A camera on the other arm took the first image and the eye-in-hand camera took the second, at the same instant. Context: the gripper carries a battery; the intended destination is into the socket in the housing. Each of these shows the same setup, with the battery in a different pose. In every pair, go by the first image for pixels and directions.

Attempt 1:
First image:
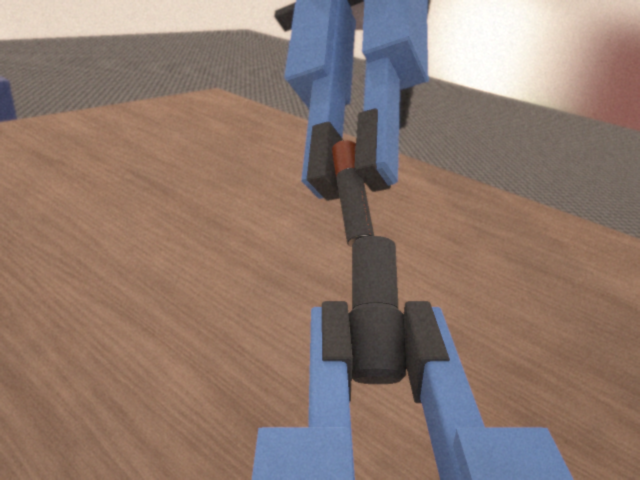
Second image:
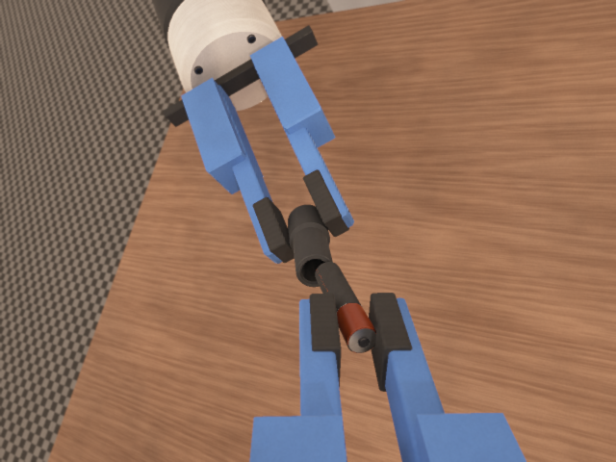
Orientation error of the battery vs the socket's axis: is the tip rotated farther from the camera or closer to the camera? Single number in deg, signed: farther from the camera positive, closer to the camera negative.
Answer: -1.1
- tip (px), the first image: (361, 241)
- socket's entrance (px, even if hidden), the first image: (373, 244)

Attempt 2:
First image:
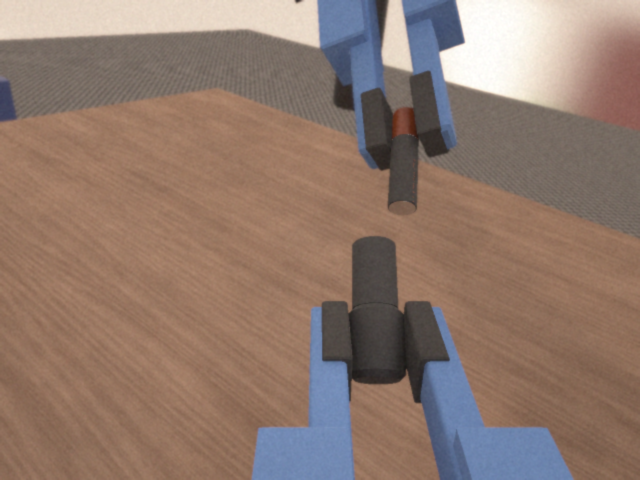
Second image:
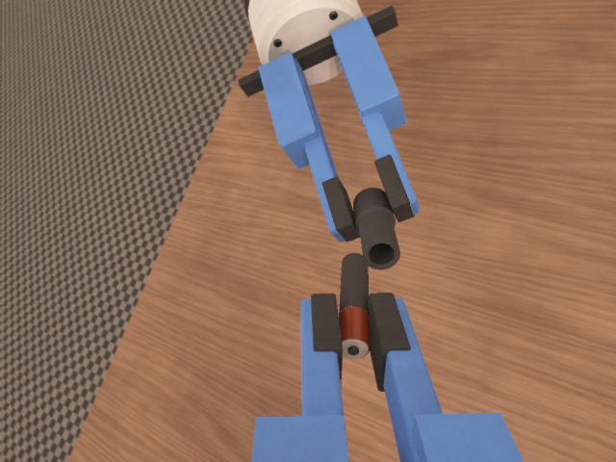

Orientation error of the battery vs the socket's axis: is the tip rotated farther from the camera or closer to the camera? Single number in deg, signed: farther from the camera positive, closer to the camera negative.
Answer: -2.9
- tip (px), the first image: (402, 208)
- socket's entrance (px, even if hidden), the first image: (373, 244)

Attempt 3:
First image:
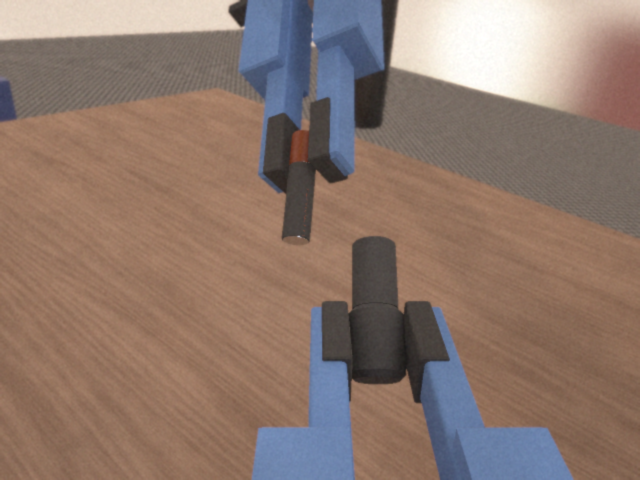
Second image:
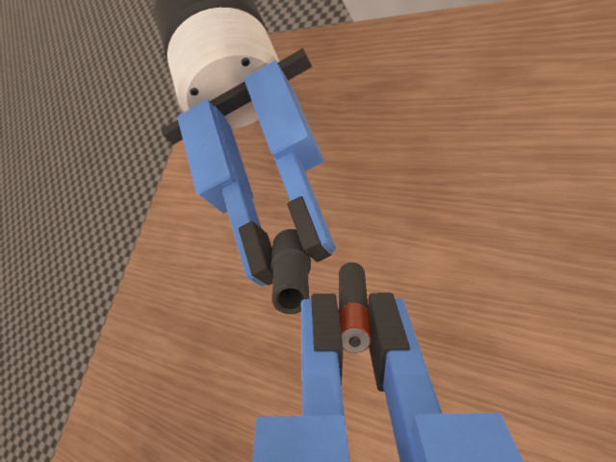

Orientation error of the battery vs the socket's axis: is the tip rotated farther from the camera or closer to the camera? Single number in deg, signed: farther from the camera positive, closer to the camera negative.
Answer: 6.0
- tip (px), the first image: (295, 241)
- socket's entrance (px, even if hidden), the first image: (373, 244)
